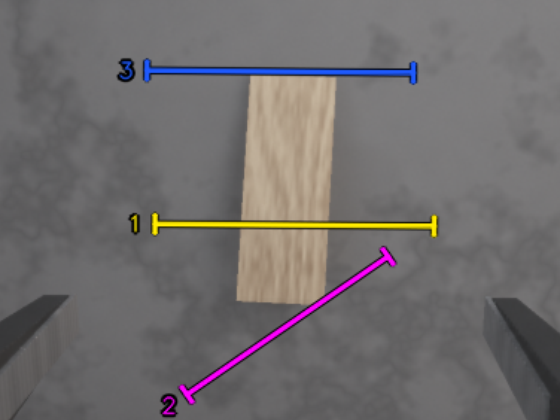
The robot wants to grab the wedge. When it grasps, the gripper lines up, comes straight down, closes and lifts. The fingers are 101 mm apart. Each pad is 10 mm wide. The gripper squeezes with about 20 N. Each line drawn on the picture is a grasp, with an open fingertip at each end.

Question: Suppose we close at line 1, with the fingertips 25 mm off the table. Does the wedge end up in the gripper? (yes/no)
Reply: no
